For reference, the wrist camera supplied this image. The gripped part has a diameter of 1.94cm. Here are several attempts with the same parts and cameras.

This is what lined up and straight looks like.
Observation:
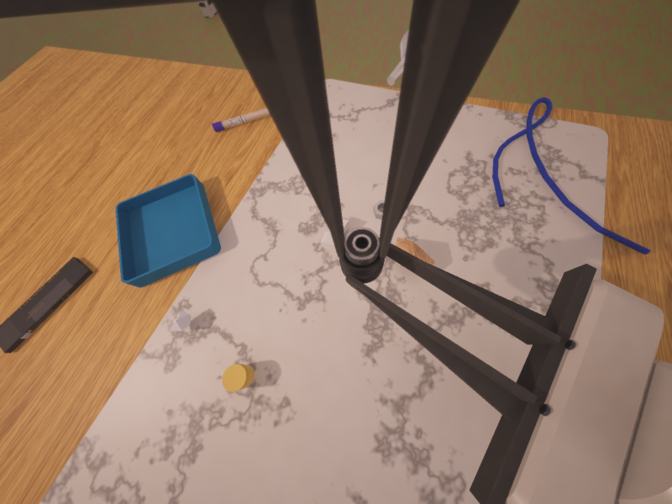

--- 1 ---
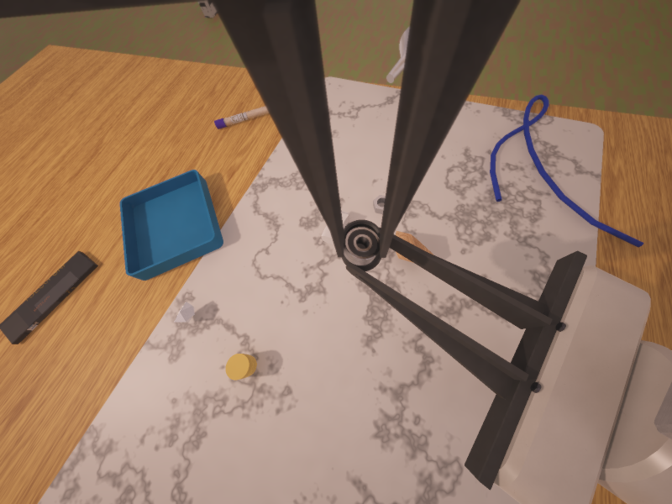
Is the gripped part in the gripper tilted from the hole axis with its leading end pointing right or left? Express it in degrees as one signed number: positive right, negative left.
-10
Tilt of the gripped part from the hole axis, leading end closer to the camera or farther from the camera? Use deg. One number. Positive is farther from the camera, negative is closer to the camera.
-1
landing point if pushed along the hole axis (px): (359, 251)
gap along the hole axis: 3 mm

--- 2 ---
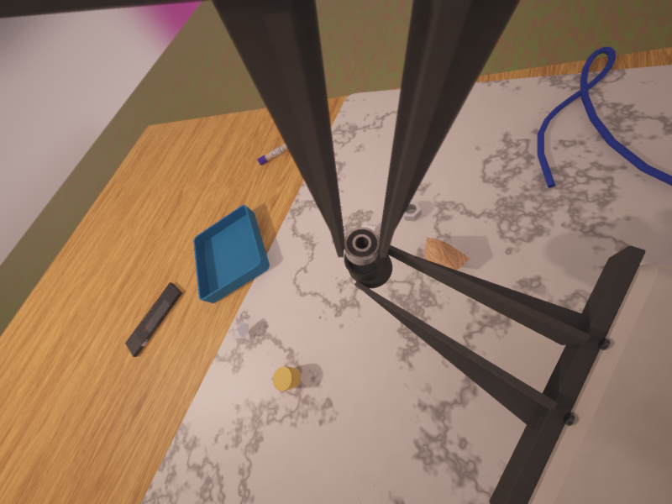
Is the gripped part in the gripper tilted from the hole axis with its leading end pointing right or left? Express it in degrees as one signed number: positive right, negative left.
-16
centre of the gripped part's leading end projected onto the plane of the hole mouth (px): (366, 255)
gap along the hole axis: 10 mm

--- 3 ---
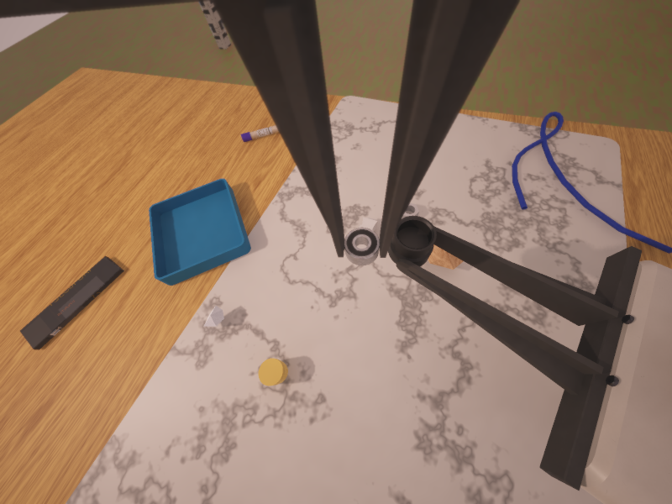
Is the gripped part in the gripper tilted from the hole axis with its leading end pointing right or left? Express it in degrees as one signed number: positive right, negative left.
0
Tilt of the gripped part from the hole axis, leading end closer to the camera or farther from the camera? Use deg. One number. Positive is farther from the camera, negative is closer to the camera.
1
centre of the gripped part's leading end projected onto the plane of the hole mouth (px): (361, 253)
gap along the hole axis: 5 mm

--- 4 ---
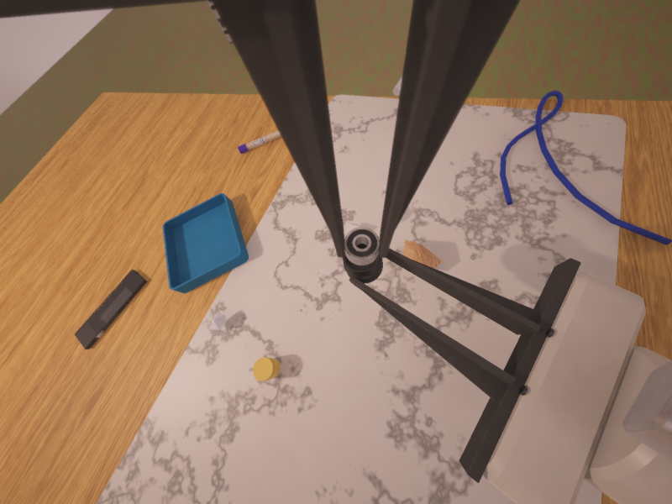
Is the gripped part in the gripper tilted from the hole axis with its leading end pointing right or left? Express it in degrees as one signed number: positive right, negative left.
-6
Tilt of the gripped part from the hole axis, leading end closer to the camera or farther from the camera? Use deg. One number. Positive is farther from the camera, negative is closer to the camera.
2
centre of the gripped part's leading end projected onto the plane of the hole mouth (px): (365, 263)
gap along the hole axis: 23 mm

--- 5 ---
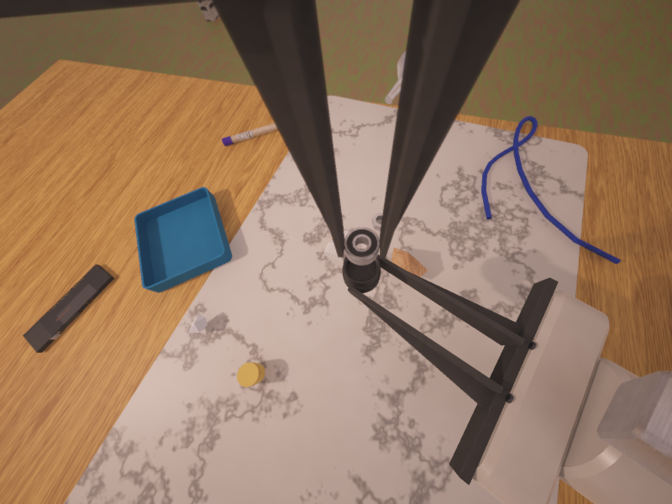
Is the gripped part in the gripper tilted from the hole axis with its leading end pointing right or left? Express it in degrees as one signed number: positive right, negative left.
0
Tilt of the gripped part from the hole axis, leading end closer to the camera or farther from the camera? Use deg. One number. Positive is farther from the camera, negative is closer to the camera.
0
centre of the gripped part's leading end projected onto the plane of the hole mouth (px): (361, 265)
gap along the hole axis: 29 mm

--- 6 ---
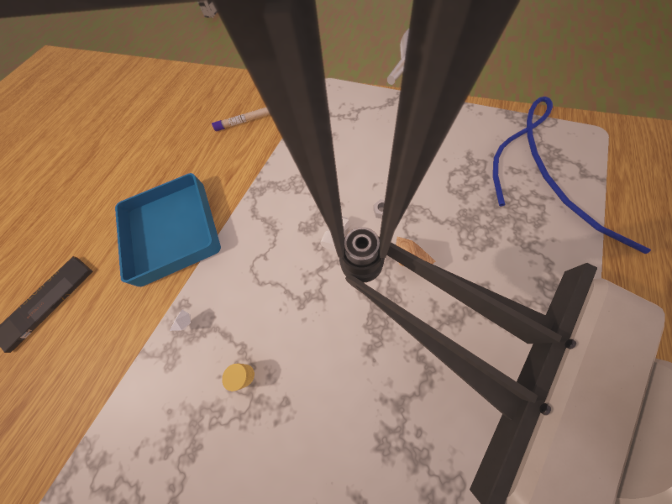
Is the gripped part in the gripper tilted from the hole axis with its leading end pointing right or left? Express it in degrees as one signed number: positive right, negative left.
0
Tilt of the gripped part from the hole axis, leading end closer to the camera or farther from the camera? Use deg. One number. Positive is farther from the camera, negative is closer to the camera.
0
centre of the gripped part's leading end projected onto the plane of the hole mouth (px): (361, 249)
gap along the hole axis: 0 mm
